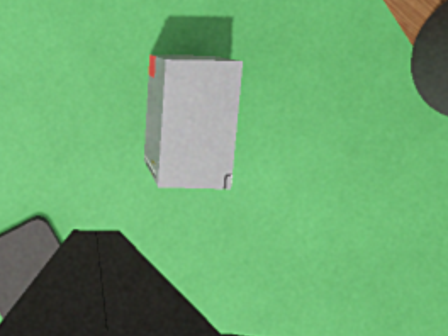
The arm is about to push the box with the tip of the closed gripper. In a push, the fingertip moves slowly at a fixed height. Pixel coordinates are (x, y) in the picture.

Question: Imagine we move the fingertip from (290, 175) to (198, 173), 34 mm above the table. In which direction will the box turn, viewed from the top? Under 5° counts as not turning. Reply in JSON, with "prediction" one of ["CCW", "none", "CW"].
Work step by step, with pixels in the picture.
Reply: In the picture, it goes mostly left.
The center of mass is at (187, 116).
The push's line passes below the center of mass.
Pushing left, below the center of mass, turns it clockwise.
Answer: {"prediction": "CW"}
